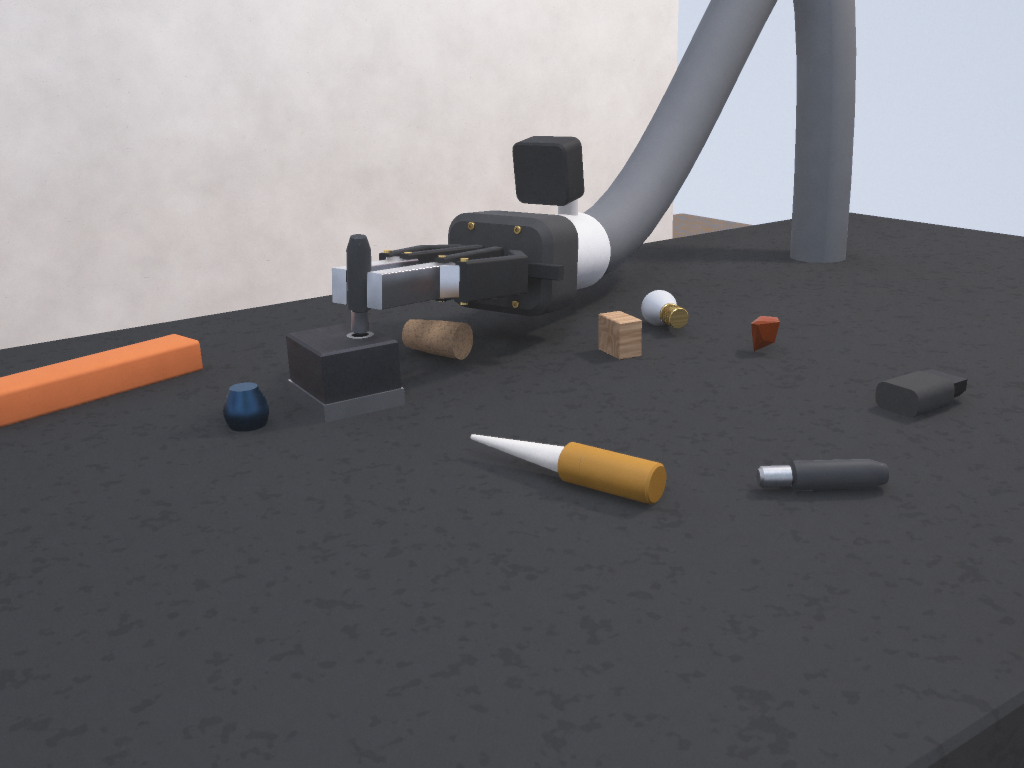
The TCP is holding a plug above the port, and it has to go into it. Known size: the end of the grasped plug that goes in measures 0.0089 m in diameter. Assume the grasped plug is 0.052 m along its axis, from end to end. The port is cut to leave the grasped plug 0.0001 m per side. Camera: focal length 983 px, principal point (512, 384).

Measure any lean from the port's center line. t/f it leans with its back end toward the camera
true

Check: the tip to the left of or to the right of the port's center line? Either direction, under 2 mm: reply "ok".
ok

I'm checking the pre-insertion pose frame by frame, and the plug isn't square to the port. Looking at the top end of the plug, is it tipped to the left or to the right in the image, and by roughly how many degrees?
To the right, about 3°

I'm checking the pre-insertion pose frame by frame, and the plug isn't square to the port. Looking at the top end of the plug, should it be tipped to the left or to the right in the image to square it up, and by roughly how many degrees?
To the left, about 3°

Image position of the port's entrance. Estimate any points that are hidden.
(360, 334)

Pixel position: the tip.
(360, 332)

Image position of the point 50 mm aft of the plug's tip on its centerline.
(358, 240)

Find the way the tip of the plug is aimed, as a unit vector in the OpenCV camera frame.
[-0.05, 0.90, 0.44]

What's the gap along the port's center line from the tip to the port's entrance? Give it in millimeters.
1.6 mm

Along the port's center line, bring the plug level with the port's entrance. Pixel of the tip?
(360, 335)

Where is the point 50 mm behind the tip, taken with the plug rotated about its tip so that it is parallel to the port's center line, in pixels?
(352, 237)
